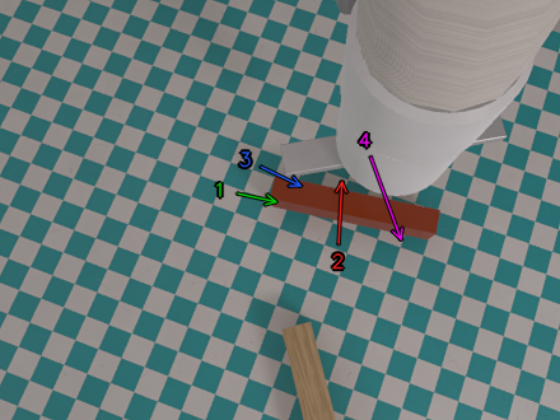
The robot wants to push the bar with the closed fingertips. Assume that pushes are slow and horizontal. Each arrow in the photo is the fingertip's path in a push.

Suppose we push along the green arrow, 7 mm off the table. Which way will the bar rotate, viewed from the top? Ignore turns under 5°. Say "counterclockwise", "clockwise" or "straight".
straight
